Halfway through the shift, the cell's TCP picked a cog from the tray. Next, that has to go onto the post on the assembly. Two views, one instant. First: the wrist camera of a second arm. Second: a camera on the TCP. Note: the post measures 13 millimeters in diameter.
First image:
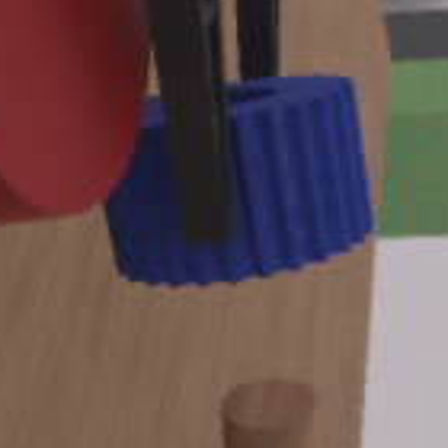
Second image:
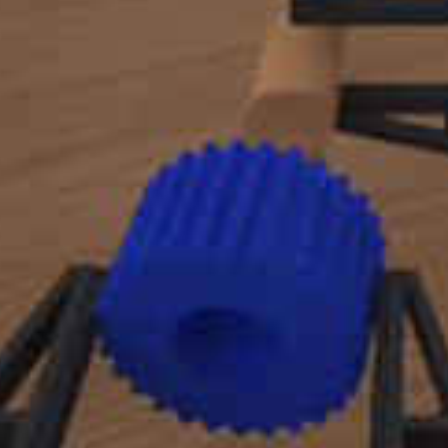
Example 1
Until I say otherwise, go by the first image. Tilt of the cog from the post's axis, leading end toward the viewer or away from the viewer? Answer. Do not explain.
toward

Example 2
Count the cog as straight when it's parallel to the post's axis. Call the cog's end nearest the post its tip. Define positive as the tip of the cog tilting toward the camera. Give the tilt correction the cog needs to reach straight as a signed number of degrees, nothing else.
-8

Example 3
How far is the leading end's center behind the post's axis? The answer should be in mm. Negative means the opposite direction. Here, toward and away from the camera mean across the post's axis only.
1.8

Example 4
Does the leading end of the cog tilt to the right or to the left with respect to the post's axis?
right
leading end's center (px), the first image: [247, 244]
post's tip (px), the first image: [270, 402]
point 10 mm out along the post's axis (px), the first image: [267, 336]
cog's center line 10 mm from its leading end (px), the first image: [233, 167]
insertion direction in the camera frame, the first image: [-0.02, 0.92, 0.40]
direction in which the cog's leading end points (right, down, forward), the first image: [0.12, 0.95, 0.29]
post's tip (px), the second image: [289, 128]
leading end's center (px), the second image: [262, 234]
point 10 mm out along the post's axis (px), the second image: [282, 166]
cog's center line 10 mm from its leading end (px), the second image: [244, 292]
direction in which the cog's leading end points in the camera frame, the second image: [0.12, -0.53, 0.84]
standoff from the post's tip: 22.5 mm
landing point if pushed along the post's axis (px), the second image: [279, 140]
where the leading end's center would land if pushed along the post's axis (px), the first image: [255, 396]
